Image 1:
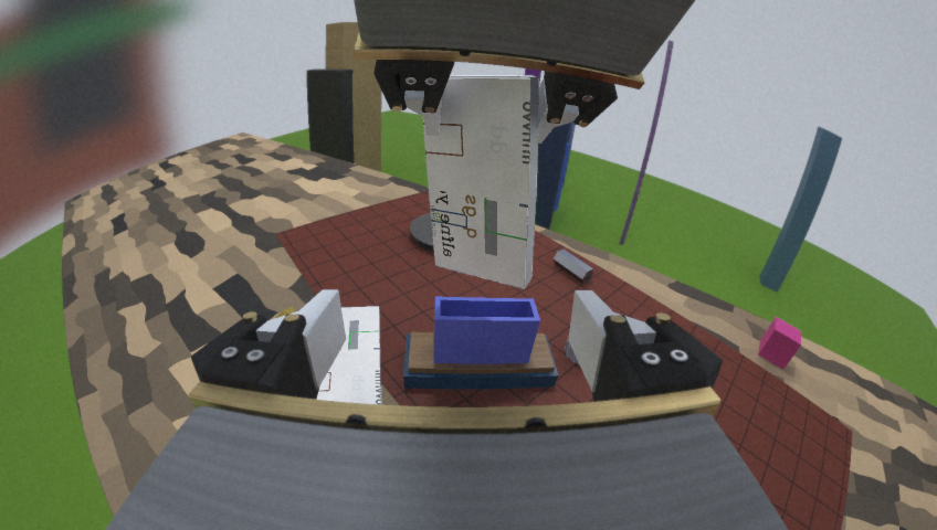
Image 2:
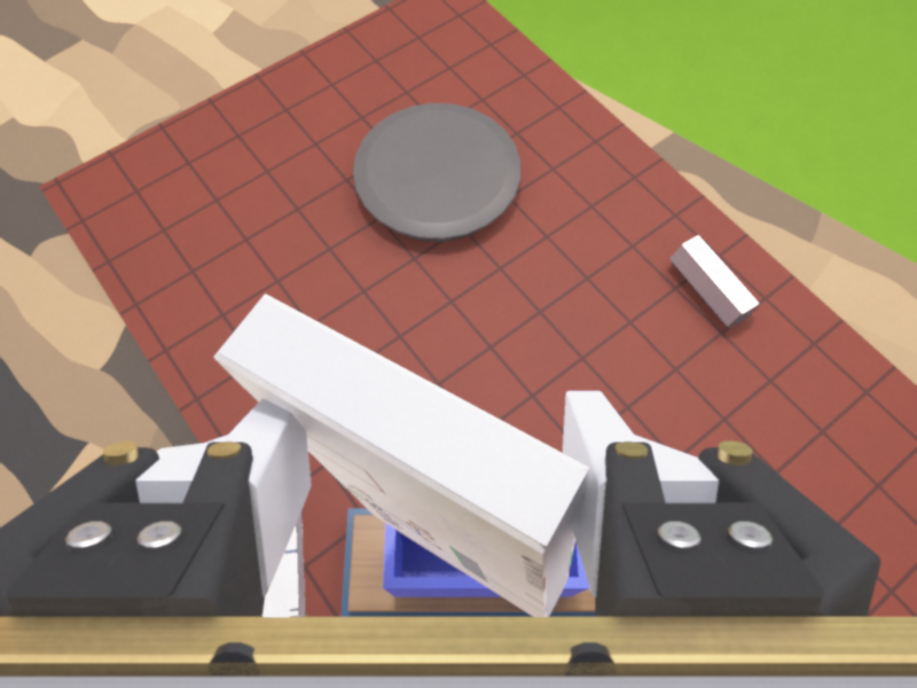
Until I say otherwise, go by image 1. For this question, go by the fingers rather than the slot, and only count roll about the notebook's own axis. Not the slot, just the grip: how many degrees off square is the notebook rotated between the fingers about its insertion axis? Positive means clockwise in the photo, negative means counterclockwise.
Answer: 32°
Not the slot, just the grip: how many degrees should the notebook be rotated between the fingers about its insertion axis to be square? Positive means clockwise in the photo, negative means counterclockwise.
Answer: -32°
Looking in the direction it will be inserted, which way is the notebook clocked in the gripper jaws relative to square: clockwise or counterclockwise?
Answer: Clockwise
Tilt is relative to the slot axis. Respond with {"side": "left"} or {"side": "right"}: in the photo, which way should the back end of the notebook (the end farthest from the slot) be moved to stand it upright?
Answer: {"side": "right"}
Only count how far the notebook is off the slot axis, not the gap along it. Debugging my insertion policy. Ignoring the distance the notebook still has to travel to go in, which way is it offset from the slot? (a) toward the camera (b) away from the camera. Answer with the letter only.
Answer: a
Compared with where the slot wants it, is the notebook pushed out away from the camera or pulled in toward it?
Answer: Pulled in
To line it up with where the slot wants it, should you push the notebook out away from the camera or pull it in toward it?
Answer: Push out
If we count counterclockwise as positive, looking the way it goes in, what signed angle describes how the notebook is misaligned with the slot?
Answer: -32°
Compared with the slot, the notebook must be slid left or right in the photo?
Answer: Right
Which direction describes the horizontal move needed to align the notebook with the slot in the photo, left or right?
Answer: Right
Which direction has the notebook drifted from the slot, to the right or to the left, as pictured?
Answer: It has drifted to the left.
